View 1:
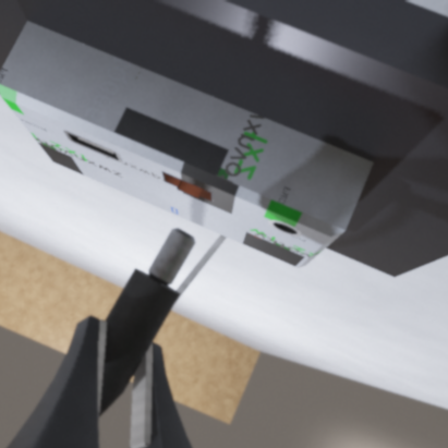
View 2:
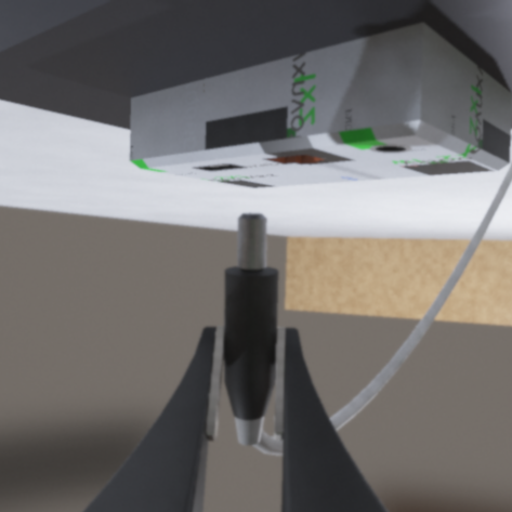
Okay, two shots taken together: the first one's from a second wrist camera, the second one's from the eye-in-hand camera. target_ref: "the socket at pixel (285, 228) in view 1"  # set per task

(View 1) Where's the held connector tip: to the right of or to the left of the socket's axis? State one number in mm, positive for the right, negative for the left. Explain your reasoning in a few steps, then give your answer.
Tip at [186, 232], socket at [285, 228]
Gap along the axis ≈ 13.9 mm
Pushed straight in, it lands at [214, 170]
Its miss has a component of 87.5 px to the left
Scale that way ≈ 4.64 px/mm
Offset = 87.5 / 4.64 = 18.9 mm
Answer: -18.9
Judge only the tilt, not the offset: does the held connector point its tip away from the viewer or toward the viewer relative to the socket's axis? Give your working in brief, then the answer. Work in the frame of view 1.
If it were straight, the held connector would be seen about 79° from end-on
It's seen about 88° from end-on
Its rear end leans 88 - 79 = 9° away from the viewer, so its tip points toward the viewer
Answer: Toward
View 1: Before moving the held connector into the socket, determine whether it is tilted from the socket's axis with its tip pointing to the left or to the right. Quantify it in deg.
6 deg right
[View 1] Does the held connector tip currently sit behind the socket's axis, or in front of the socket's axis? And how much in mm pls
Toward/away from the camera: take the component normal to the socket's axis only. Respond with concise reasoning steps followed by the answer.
View 1: tip at [186, 232], socket at [285, 228]
View 2: tip at [252, 213], socket at [390, 149]
Let g be the gap along the axis, d the offset away from view 1's camera, and s the offset to the right in view 1
s ≈ -18.8 mm
In view 1 it looks 8.1 mm out along the axis: 0.96 g + 0.26 d + 0.02 s = 8.1
In view 2 it looks -25.5 mm across the axis (right is positive): 0.47 d + 0.88 s = -25.5
Solving: g = 14.0 mm, d = -19.1 mm
Answer: 19.1 mm in front
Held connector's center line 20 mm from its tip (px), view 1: [134, 320]
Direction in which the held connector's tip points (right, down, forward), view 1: [0.50, -0.87, 0.00]
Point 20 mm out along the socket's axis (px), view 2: [387, 250]
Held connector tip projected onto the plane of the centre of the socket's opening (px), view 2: [254, 139]
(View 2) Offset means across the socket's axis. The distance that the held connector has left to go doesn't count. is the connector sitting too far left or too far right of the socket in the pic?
too far left
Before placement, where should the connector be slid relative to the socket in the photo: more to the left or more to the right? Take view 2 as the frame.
It should be slid more to the right.
